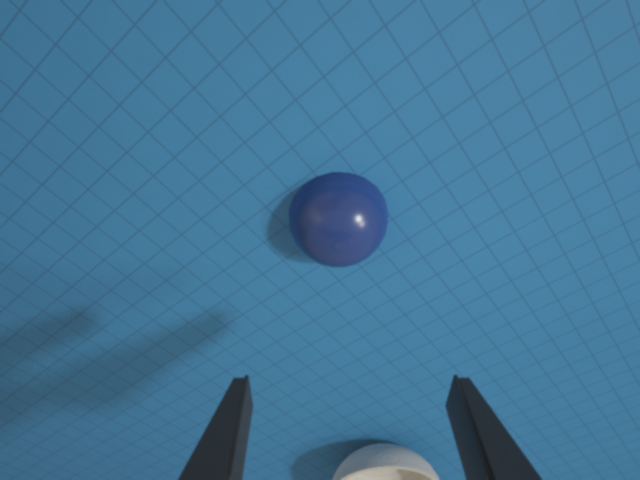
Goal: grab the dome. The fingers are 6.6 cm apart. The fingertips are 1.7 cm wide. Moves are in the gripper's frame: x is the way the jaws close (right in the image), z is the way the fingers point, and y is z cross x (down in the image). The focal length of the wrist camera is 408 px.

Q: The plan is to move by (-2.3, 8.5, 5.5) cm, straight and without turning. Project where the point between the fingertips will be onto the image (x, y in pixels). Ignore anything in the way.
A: (296, 400)

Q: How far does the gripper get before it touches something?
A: All the way

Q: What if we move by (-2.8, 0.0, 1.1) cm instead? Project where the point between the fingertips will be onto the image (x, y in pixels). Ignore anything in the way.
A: (269, 363)

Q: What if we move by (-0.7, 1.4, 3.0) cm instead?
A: (327, 348)

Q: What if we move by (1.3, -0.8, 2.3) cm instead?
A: (383, 321)

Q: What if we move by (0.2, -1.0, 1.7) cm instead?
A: (354, 331)

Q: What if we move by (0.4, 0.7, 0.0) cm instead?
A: (360, 403)

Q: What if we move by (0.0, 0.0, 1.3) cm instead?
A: (347, 360)

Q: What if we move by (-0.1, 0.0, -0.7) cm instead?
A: (347, 409)
